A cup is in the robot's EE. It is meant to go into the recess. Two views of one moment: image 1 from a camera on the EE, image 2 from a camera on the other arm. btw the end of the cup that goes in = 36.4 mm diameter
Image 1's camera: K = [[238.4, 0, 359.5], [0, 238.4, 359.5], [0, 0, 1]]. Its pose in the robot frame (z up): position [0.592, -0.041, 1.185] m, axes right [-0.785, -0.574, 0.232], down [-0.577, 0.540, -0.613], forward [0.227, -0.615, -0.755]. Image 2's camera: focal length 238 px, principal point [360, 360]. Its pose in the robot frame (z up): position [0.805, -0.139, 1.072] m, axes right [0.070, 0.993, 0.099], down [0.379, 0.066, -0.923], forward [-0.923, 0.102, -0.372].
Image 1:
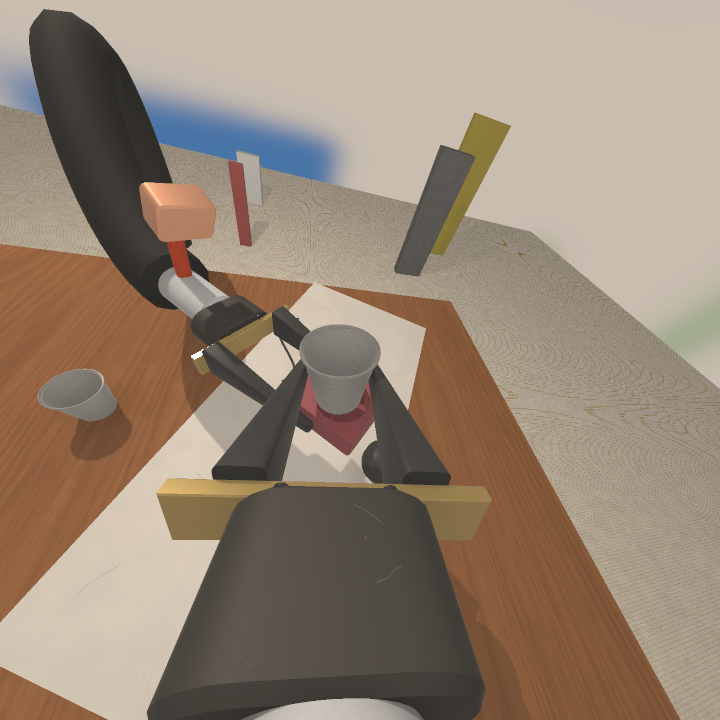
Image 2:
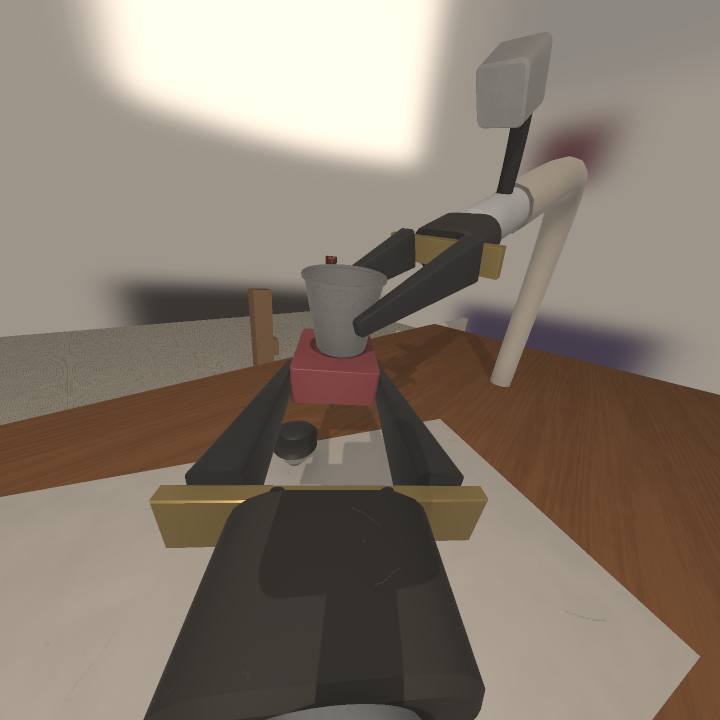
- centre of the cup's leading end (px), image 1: [338, 395]
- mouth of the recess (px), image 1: [343, 398]
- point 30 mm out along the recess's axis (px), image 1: [346, 375]
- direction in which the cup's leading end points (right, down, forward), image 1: [-0.09, 0.72, 0.68]
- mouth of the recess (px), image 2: [338, 344]
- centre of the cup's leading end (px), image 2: [341, 344]
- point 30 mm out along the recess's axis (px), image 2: [342, 306]
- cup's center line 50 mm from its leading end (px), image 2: [344, 276]
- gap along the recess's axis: 2.1 mm
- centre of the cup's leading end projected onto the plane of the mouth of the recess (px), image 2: [340, 346]
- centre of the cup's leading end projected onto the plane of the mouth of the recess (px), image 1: [338, 396]
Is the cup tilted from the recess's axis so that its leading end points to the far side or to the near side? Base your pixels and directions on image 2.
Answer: far side
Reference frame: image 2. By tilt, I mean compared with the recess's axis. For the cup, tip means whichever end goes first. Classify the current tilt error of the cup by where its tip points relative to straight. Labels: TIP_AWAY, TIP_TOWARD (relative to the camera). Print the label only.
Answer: TIP_AWAY
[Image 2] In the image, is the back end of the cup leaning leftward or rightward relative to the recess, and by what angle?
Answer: Leftward, 2°
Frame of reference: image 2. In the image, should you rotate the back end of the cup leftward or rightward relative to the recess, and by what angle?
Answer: Rightward, 2°
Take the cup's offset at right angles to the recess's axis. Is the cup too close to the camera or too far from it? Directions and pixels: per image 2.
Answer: Too close
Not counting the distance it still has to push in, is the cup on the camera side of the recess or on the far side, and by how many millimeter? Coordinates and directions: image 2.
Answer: On the camera side, 3.8 mm.
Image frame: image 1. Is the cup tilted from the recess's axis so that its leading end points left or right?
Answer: right
